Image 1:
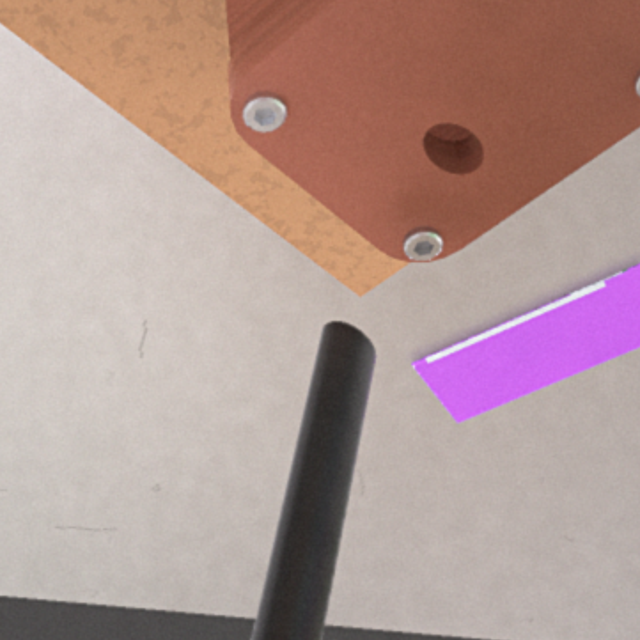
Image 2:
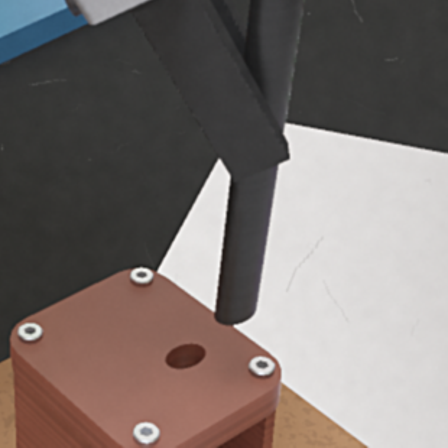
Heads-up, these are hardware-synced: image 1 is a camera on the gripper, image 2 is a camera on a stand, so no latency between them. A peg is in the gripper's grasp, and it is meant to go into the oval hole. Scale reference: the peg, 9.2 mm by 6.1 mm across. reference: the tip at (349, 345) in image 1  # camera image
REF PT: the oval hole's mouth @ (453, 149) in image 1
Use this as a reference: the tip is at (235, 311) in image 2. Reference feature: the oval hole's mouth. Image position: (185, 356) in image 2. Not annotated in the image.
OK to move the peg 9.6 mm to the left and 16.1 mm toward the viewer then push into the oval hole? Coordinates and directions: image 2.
No. That move goes the wrong way. Tilt the peg's rear end 14 degrees away from the viewer, pivoting on its tip. Twist it 11 degrees anticlockwise, as seen from its rear end. Move the peg 9.6 mm to the left and 16.1 mm away from the viewer. Then guide it straight in.
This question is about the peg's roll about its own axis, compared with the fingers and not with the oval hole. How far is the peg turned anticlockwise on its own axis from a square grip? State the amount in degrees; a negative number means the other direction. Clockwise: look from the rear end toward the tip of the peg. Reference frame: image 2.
31
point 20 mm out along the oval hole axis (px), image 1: (477, 251)
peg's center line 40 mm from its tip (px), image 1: (292, 614)
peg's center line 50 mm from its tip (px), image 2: (259, 135)
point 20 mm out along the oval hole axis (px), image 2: (189, 283)
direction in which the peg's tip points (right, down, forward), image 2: [0.03, 0.70, 0.72]
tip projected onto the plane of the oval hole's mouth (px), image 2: (228, 412)
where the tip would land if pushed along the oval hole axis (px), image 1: (329, 204)
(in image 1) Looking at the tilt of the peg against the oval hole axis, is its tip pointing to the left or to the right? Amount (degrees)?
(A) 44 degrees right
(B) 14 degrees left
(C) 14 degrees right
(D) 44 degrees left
C
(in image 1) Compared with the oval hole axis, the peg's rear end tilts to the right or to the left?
left
